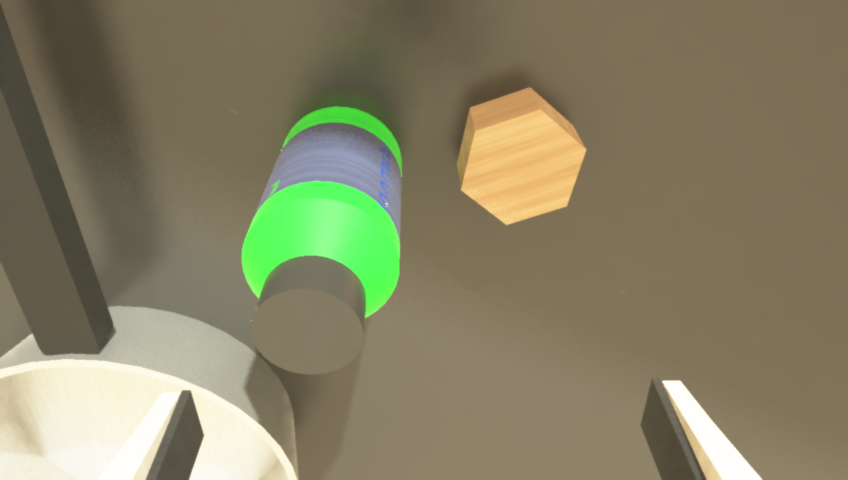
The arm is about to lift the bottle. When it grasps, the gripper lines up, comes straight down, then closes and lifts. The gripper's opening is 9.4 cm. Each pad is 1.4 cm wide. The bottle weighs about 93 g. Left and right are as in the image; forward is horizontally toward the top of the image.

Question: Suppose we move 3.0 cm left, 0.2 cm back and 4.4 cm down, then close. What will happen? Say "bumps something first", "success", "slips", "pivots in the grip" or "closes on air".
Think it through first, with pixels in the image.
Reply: Open fingertips: (132, 292) and (481, 285)
Their height above the table: 8.1 cm
Way in: clear.
The fingers overlap it by 1.6 cm from their tips.
Width at the pads: 2.8 cm
Once gripped, the pads press on it head-on.
Weight: about 93 g
Center of mass: (330, 220), 0.2 cm horizontally from the middle of where it's gripped
The pads can hold that.
Answer: success

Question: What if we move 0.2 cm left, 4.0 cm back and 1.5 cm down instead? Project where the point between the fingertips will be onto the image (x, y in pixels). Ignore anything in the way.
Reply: (416, 470)

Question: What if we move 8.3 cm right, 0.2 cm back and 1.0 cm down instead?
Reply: (785, 374)

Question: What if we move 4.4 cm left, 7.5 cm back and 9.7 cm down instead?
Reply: (309, 356)

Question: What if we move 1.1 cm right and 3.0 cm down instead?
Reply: (464, 314)

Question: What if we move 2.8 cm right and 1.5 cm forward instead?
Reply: (565, 352)

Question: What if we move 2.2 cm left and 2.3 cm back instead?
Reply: (326, 479)

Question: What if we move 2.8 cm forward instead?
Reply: (422, 302)
